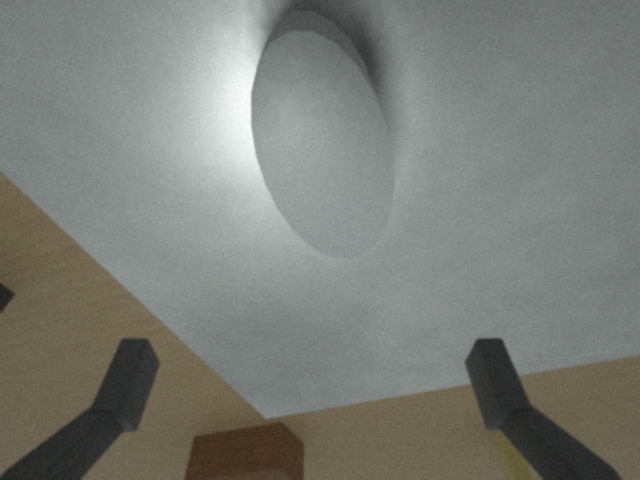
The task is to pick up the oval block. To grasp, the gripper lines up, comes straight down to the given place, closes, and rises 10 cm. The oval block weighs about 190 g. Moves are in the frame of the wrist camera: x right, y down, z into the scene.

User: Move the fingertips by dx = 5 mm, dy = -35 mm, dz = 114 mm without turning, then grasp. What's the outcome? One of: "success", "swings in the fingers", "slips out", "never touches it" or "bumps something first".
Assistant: slips out

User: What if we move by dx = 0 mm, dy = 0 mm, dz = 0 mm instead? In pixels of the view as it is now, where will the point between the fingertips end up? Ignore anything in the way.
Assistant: (312, 350)

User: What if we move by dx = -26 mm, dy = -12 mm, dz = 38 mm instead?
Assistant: (251, 293)
